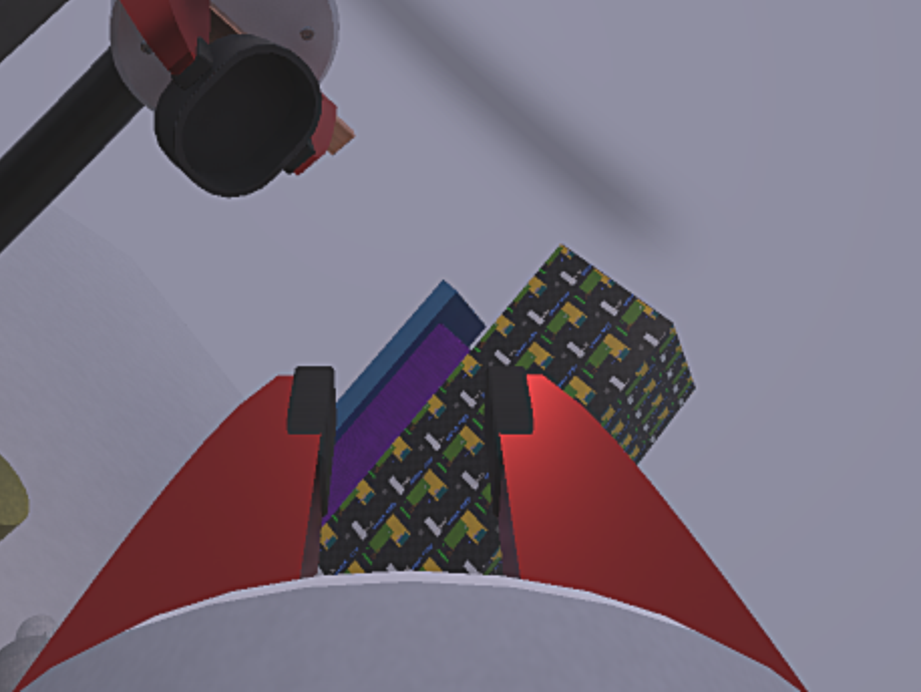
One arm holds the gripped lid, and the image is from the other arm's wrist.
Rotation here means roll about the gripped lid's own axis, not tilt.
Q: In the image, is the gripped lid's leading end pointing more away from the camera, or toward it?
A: toward
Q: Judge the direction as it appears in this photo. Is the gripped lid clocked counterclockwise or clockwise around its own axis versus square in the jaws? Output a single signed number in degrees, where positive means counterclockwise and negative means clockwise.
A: -5
